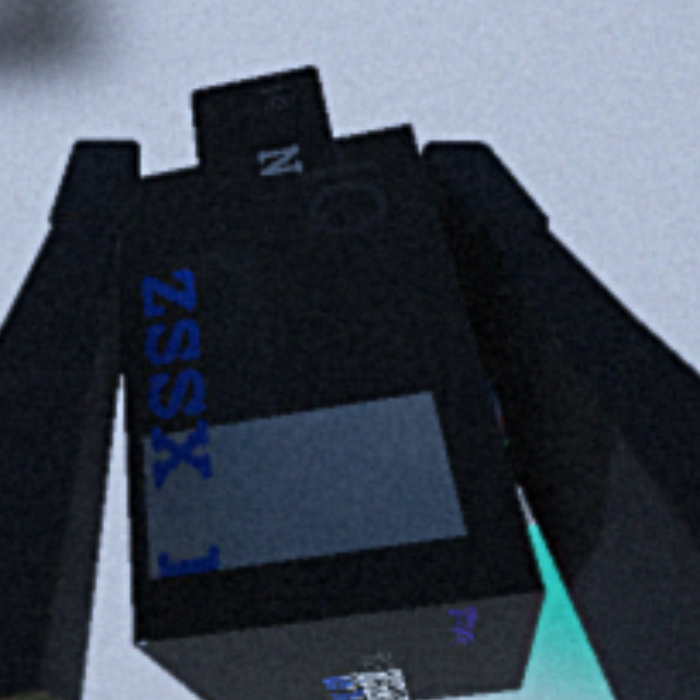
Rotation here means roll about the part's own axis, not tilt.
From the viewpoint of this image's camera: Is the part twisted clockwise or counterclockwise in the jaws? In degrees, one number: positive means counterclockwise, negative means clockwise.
13
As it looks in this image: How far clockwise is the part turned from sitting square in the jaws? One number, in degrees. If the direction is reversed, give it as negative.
-13
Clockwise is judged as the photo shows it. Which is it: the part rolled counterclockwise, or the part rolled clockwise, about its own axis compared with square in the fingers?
Counterclockwise
